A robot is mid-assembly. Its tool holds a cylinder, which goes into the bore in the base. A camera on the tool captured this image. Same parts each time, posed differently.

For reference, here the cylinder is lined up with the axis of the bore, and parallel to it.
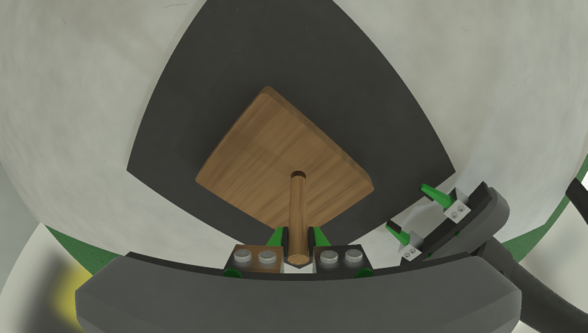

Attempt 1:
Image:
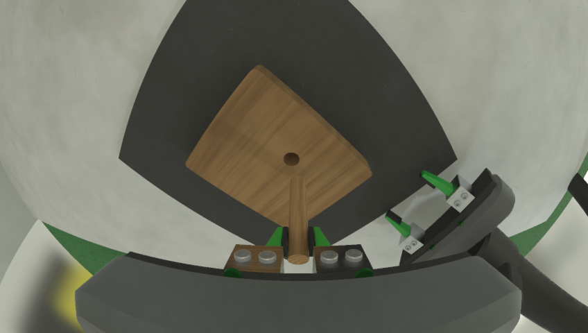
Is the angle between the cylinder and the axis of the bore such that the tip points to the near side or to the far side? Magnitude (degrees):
0 deg

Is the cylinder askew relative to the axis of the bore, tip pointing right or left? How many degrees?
0 deg
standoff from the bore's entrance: 5.6 mm

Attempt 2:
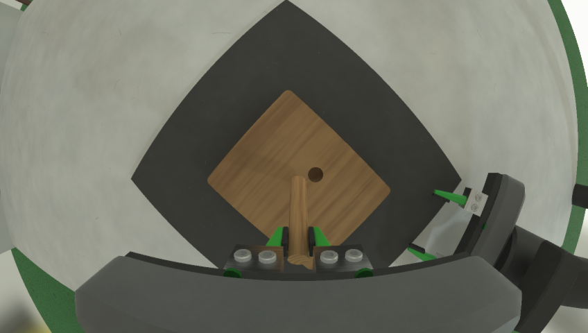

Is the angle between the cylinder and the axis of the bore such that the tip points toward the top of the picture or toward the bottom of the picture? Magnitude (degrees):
up, 30 deg

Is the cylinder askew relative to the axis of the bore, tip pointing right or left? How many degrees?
right, 1 deg

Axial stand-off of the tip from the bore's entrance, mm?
Unclear from nearly end-on: roughly 0 to 8 mm. A look from the side would settle it.

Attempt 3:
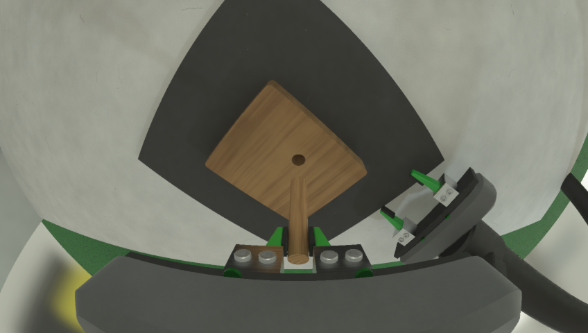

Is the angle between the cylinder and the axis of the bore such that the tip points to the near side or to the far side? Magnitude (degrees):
0 deg

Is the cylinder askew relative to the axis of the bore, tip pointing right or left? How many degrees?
0 deg
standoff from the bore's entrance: 25.1 mm

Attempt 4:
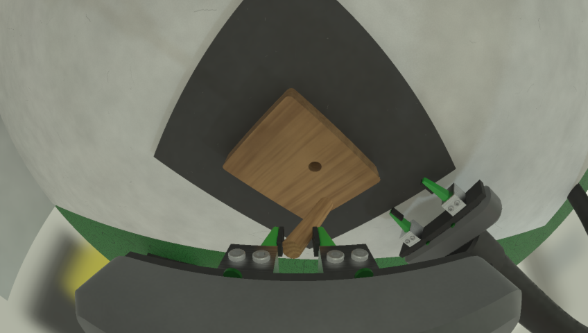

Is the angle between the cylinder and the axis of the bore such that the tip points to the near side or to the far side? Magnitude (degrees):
far side, 28 deg

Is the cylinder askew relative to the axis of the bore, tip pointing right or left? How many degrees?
right, 17 deg
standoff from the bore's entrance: 31.1 mm

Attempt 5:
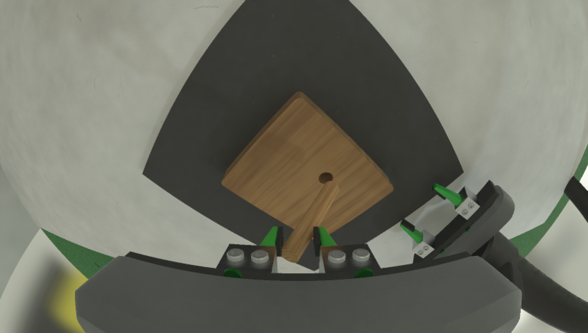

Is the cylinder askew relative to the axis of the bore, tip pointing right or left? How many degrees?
right, 27 deg
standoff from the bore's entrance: 13.3 mm

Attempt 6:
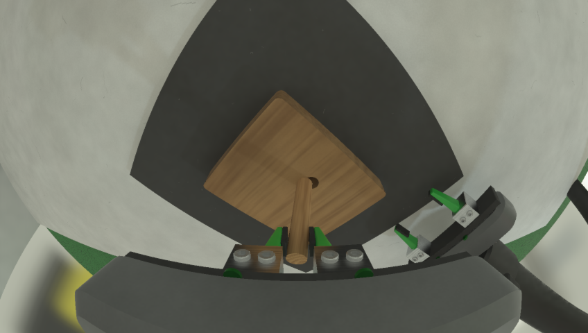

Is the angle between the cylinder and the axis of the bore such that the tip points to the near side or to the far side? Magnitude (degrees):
far side, 2 deg

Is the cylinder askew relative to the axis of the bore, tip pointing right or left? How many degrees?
right, 5 deg
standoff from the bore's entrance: 0.6 mm

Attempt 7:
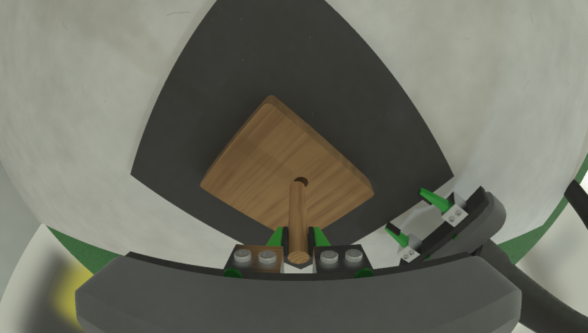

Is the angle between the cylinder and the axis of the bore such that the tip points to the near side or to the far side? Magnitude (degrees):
far side, 7 deg

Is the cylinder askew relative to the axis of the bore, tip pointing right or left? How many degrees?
left, 1 deg
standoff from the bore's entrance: 6.1 mm
